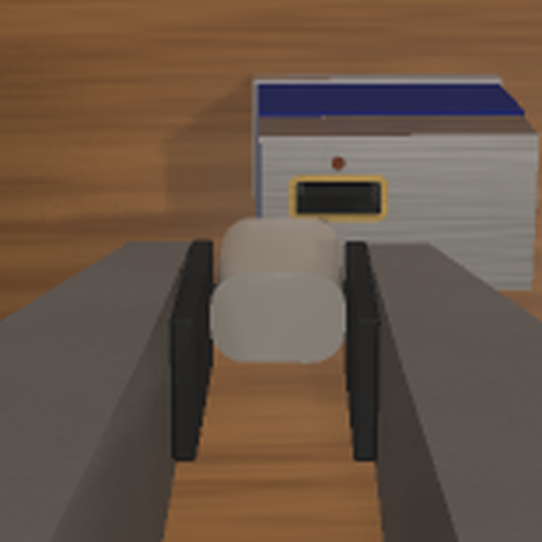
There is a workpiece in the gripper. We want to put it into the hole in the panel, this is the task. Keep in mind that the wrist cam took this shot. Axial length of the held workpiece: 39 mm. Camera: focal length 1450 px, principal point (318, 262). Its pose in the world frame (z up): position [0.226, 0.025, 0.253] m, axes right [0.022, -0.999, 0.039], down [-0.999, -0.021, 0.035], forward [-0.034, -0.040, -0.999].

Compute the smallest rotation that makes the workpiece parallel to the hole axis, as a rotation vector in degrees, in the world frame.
[2, -2, 0]
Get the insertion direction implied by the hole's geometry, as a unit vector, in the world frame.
[0.26, 0.01, -0.97]
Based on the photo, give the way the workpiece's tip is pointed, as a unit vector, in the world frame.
[0.22, -0.02, -0.97]
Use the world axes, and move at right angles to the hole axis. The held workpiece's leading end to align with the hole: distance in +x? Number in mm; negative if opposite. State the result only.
1.0
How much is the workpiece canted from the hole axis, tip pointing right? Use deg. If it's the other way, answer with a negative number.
1.5
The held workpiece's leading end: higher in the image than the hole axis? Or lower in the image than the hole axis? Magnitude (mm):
lower, 0.8 mm
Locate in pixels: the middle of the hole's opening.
(338, 198)
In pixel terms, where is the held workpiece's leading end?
(281, 233)
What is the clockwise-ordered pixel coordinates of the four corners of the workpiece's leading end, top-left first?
(237, 217), (326, 217), (326, 250), (237, 249)
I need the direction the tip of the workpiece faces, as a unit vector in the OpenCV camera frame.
[-0.01, -0.26, 0.97]
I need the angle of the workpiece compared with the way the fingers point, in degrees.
0.0°
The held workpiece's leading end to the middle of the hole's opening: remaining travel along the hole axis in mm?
Can't tell exactly from nearly end-on: about 0 to 22 mm. A look from the side would settle it.
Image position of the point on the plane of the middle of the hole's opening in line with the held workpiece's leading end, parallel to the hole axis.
(280, 204)
